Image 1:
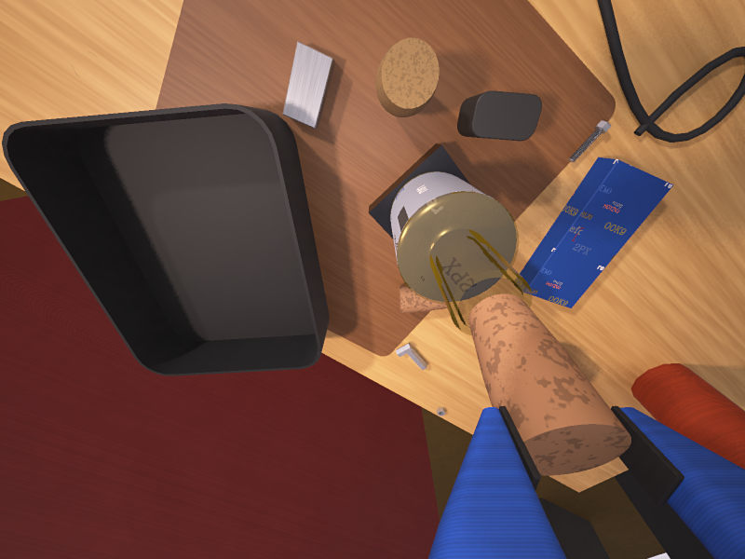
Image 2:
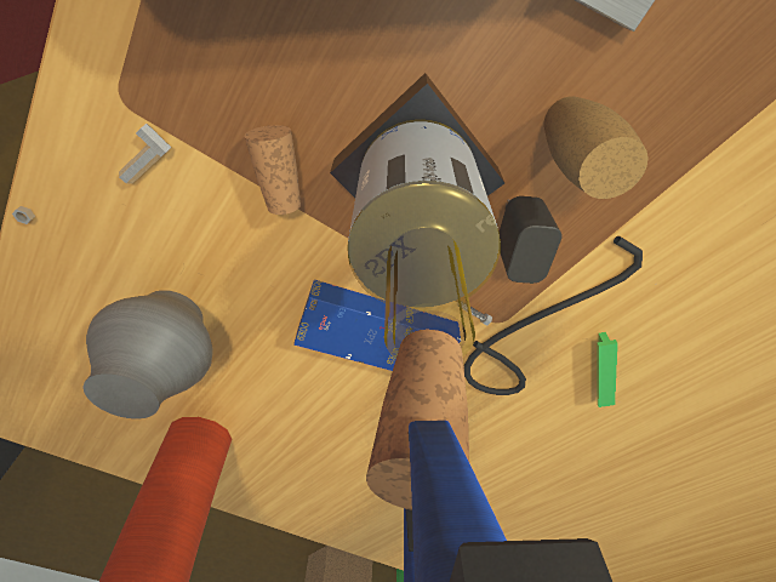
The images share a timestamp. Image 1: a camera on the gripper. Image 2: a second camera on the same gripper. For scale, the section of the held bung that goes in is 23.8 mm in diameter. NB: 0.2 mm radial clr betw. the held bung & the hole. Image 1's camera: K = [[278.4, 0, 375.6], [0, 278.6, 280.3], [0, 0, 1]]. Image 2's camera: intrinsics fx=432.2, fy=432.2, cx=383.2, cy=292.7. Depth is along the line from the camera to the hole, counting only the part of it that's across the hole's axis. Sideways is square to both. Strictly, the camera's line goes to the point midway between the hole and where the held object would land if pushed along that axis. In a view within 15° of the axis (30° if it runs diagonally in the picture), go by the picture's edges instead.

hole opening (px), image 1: (490, 306)
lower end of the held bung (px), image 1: (497, 315)
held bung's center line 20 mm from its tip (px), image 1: (521, 362)
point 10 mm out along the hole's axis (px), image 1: (501, 322)
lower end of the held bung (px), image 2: (430, 352)
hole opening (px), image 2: (429, 337)
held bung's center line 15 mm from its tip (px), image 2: (426, 389)
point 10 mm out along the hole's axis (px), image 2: (430, 360)
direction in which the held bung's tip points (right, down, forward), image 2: [0.15, -0.62, 0.77]
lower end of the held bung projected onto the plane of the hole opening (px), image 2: (429, 337)
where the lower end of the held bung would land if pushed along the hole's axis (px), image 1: (490, 305)
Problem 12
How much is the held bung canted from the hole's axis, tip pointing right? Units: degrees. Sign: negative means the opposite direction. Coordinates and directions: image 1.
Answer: 4
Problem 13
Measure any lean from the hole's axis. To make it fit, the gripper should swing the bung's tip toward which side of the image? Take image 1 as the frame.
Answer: Left
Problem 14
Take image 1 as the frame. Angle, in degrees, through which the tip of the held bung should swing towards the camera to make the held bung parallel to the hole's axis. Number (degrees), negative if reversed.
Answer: -6
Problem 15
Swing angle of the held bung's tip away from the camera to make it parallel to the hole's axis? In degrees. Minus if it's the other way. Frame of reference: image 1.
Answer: 6
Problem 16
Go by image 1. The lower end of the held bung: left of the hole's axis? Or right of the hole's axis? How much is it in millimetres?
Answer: 0.0 mm
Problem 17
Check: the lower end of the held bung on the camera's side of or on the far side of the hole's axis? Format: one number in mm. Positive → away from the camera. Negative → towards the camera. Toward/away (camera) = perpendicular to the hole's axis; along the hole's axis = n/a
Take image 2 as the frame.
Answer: 0.0
